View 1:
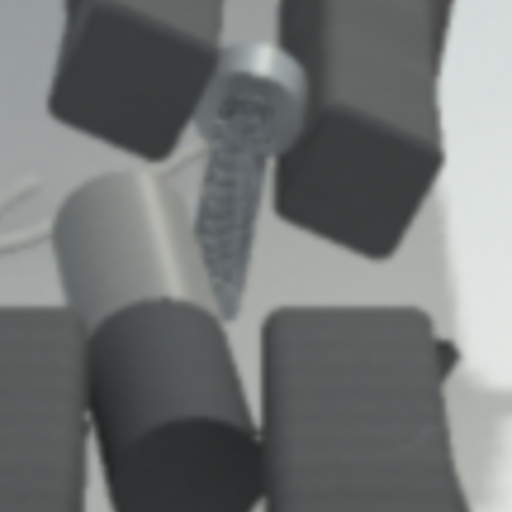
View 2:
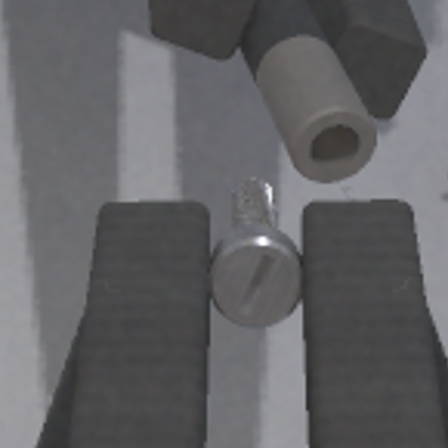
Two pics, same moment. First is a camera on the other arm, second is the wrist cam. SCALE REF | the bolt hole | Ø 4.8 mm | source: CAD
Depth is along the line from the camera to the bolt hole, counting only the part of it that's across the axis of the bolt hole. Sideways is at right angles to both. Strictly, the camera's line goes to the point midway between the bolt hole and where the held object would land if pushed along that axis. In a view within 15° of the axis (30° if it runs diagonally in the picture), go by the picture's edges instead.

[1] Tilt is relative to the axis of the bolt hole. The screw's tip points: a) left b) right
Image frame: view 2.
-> b

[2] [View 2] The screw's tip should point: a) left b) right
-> a

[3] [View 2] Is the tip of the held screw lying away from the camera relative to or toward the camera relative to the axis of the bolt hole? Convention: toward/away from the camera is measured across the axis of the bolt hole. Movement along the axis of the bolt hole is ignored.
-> away

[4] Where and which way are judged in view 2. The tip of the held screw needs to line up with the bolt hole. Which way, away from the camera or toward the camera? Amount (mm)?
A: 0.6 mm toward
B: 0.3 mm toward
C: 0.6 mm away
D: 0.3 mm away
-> A

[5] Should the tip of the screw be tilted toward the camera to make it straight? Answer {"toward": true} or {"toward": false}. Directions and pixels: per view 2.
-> {"toward": true}

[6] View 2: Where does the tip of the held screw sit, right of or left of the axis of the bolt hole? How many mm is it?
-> left, 8.7 mm

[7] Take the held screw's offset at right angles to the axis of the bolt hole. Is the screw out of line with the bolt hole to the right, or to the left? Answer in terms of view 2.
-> left
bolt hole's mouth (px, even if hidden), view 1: [119, 227]
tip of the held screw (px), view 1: [209, 304]
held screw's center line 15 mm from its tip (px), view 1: [241, 143]
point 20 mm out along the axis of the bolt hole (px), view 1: [75, 63]
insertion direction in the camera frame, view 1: [0.17, 0.47, -0.87]
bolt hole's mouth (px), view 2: [335, 147]
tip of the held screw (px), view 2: [253, 197]
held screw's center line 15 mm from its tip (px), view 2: [255, 256]
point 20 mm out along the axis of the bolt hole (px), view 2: [402, 281]
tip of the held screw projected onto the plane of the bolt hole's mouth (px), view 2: [251, 192]
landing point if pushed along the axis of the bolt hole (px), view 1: [211, 311]
